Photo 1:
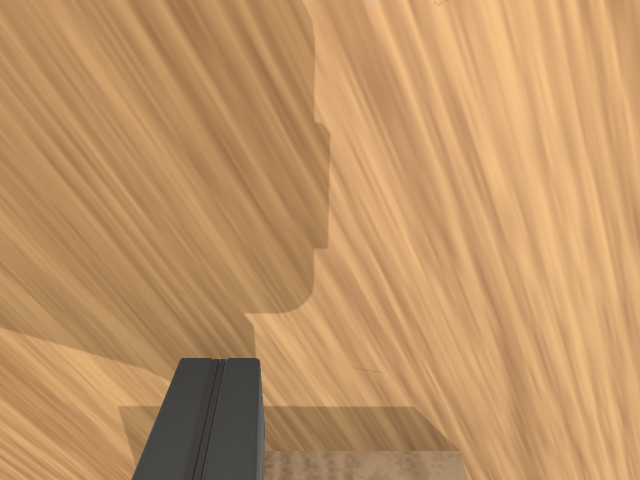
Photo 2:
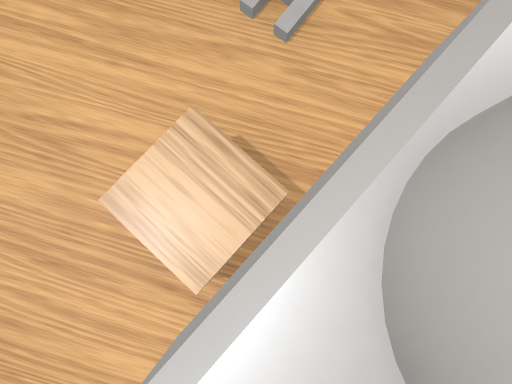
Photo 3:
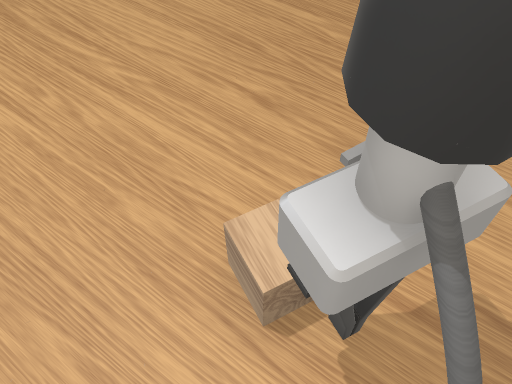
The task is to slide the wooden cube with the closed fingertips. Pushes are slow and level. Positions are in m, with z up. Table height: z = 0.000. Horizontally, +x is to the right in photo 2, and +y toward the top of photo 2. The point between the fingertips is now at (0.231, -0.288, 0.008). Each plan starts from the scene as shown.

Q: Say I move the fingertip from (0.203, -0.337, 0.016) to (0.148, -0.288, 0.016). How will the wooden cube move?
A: It slides, and turns clockwise by about 35° (seen from above).

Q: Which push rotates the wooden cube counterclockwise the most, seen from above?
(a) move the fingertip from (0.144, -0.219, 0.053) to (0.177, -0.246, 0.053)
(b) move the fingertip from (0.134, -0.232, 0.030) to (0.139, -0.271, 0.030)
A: (b)

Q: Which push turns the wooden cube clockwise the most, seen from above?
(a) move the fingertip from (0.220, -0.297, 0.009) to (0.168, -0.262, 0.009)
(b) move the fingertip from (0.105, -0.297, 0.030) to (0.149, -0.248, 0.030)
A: (b)

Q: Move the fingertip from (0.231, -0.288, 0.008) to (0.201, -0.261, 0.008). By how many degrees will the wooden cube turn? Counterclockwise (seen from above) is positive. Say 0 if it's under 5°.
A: 7

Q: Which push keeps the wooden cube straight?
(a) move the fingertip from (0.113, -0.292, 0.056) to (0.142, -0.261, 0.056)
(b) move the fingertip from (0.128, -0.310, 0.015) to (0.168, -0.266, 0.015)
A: (b)

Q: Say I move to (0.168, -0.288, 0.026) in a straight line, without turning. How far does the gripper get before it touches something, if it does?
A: About 0.027 m

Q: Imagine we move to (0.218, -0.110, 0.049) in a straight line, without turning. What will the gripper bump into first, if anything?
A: The wooden cube

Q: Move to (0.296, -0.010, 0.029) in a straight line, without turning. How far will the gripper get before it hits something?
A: All the way

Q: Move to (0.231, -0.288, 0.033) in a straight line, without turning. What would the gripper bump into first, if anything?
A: Nothing

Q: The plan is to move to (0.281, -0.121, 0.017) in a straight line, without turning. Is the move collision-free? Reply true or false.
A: true
